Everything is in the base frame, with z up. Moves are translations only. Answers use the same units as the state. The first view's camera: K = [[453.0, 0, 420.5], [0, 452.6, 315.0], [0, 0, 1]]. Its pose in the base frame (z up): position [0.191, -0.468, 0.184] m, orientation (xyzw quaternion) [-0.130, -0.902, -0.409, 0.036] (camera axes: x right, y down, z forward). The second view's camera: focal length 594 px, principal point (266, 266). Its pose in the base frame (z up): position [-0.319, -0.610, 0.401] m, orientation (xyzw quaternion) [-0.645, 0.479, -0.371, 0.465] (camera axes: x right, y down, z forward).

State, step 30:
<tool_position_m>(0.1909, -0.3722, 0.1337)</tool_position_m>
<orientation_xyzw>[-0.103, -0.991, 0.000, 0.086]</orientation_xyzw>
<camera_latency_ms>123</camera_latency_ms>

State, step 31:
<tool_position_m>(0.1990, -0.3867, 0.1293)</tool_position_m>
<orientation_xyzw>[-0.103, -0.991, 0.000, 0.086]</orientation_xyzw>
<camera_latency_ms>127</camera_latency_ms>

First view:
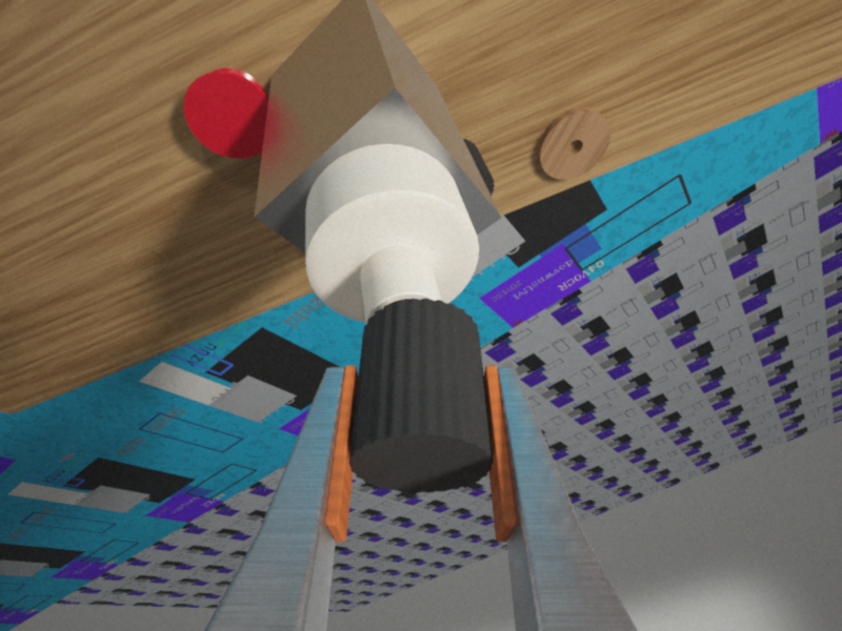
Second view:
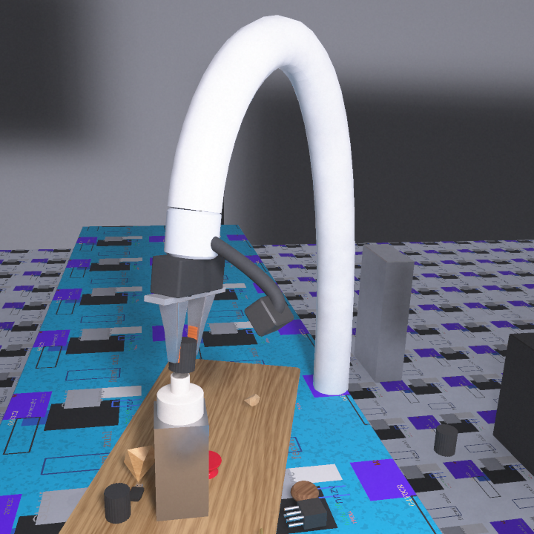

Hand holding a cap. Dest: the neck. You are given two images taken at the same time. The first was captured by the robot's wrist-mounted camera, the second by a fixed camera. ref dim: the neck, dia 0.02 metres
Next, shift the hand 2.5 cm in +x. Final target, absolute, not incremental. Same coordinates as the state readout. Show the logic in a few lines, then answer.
Now at (0.1990, -0.3867, 0.1293)
Move by (0.0250, 0.0000, 0.0000)
x: 0.1990 + 0.0250 = 0.2240
y: -0.3867 + 0.0000 = -0.3867
z: 0.1293 + 0.0000 = 0.1293
Final answer: (0.2240, -0.3867, 0.1293)
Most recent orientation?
[-0.103, -0.991, 0.000, 0.086]
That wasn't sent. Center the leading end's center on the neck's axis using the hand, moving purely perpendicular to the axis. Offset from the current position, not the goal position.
(0.0030, 0.0031, 0.0000)
